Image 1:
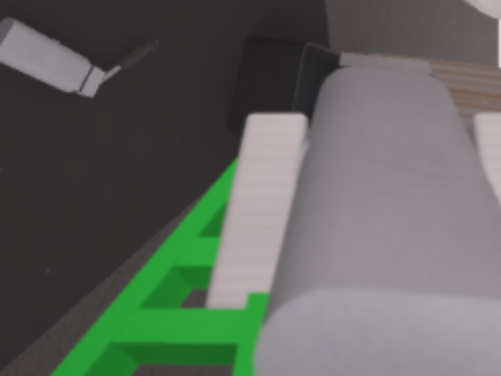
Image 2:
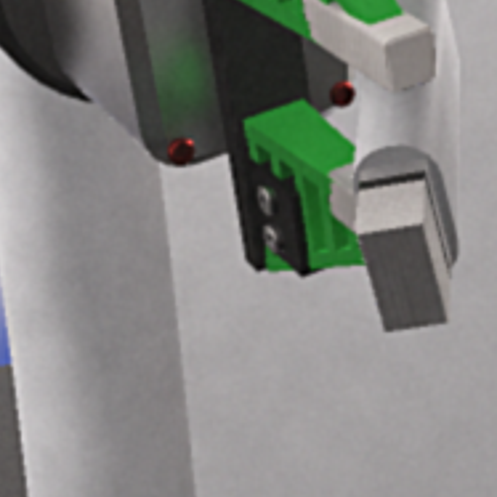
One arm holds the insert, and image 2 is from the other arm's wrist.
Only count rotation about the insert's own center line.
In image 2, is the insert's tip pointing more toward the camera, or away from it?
toward

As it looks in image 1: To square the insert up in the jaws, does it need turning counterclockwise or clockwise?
counterclockwise

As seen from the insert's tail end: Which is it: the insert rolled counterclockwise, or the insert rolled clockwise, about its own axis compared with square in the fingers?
clockwise

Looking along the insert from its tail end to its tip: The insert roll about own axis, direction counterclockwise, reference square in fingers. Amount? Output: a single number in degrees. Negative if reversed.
-7
